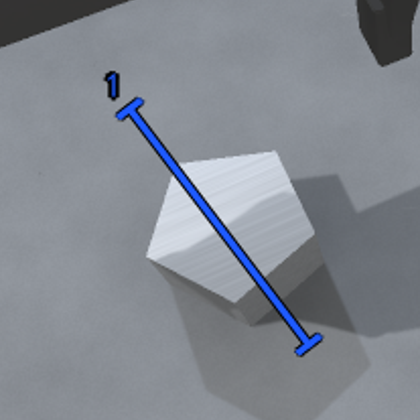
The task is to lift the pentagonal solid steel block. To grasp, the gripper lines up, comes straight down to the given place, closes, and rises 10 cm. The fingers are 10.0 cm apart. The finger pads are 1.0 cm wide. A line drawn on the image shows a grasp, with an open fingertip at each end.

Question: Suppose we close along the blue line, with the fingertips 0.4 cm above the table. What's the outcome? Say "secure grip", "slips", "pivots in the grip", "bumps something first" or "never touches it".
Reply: secure grip
